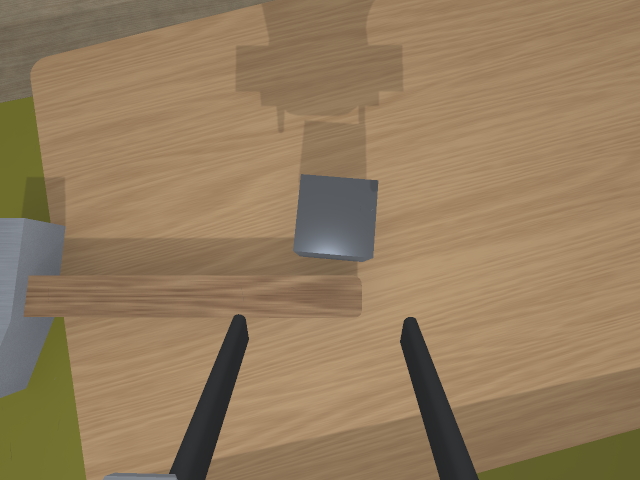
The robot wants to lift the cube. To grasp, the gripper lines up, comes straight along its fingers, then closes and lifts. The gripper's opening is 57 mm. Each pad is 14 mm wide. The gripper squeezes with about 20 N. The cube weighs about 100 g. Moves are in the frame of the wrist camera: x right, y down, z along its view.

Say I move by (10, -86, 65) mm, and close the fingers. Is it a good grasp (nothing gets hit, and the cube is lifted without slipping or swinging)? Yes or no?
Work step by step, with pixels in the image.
Open fingertips: (292, 151) and (386, 152)
Their height above the table: 58 mm
Way in: clear.
Between the pads: nothing. They close 8 mm to the side of it.
Answer: No

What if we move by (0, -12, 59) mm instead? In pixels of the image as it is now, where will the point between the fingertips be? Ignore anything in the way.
(322, 276)

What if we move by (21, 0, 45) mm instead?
(363, 301)

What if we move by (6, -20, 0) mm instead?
(339, 275)

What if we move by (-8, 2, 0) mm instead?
(303, 333)
